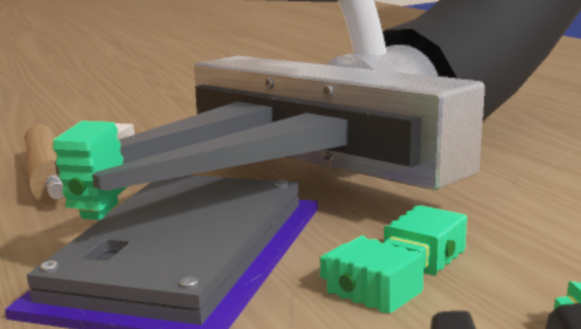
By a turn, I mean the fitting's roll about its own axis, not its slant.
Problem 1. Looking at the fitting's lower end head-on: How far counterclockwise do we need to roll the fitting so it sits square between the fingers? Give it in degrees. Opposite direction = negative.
27
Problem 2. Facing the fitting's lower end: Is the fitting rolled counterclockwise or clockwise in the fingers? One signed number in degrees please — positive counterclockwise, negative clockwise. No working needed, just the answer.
-27
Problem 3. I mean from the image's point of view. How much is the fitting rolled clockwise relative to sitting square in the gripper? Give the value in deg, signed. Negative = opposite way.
-27
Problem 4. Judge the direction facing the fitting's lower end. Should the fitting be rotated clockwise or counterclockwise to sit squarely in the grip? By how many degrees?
Counterclockwise, 27°
